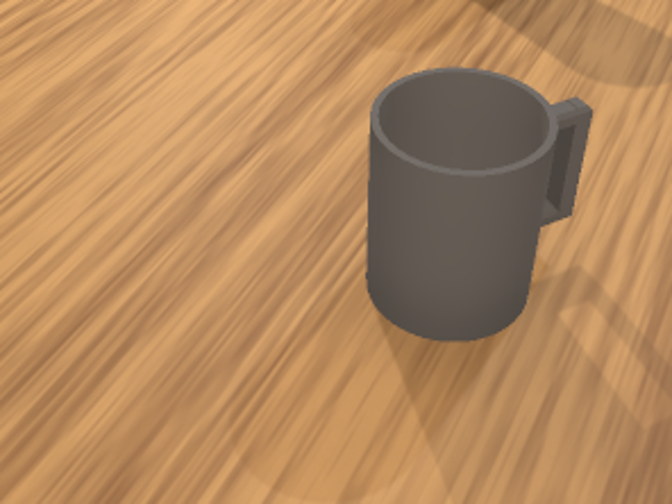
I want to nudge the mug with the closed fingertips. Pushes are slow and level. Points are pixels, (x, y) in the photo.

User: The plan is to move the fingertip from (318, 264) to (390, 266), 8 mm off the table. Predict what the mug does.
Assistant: It slides along with almost no turn.
